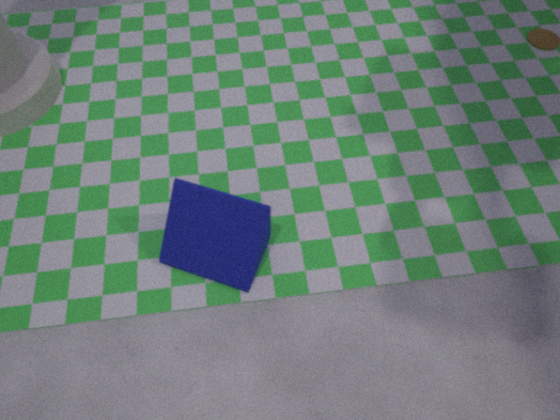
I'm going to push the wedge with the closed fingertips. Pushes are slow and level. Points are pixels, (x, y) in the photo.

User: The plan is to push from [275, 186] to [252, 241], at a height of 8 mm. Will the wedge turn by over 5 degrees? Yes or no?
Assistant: Yes
